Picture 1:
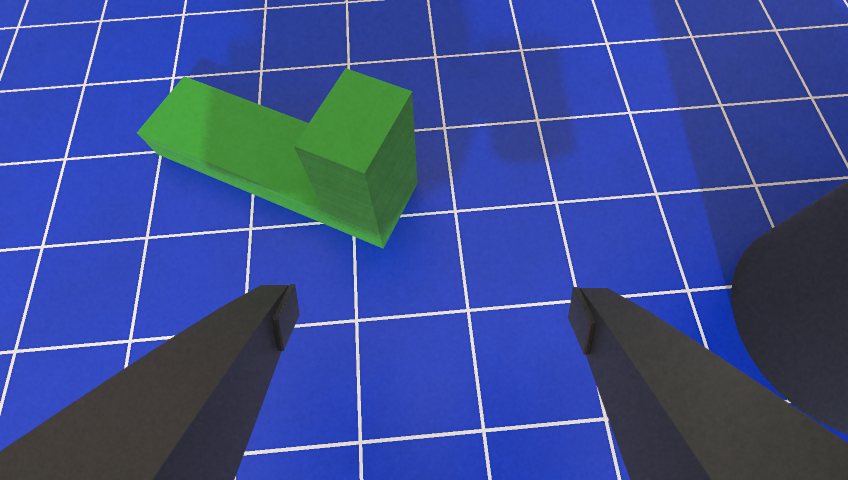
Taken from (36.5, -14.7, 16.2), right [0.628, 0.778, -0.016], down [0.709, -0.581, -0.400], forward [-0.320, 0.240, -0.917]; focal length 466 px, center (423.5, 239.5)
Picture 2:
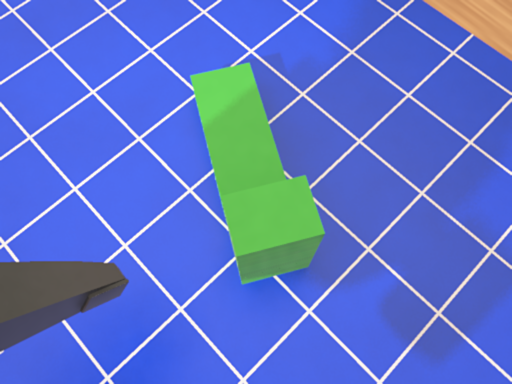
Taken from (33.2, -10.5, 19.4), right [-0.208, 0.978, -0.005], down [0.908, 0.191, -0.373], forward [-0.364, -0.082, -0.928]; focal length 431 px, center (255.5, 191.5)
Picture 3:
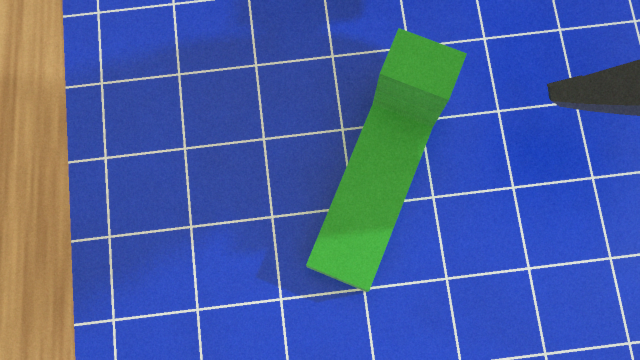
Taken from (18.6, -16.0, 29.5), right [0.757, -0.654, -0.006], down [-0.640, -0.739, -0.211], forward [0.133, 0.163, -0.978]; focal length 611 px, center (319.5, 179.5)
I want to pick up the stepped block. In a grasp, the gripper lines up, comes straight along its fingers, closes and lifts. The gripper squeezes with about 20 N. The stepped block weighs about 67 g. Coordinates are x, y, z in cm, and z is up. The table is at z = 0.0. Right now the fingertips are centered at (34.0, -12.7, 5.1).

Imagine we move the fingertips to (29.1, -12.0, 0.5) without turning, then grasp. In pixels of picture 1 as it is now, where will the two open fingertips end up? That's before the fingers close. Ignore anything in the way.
(275, 225) and (454, 226)

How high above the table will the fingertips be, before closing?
0.5 cm

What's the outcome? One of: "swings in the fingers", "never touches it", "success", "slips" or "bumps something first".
slips

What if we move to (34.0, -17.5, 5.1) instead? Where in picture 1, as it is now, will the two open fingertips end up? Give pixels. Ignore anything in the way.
(115, 431) and (416, 435)

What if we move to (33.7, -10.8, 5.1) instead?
(354, 246) and (614, 248)
